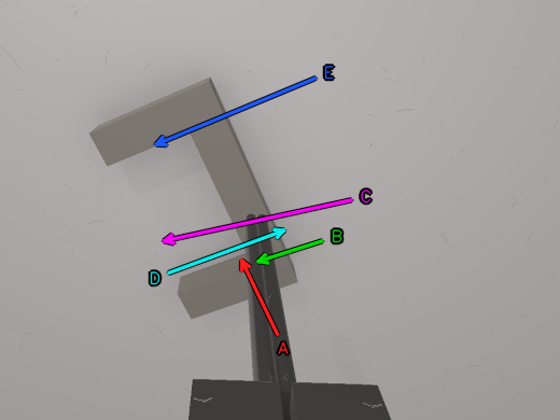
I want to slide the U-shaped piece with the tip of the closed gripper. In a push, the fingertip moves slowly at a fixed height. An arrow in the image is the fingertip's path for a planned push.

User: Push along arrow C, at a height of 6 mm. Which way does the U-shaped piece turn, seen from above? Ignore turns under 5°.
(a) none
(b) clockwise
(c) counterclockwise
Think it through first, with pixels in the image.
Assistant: The push goes from (351, 200) to (164, 240).
In the image, it goes mostly left.
The center of mass is at (215, 199).
The push's line passes below the center of mass.
Pushing left, below the center of mass, turns it clockwise.
Answer: b
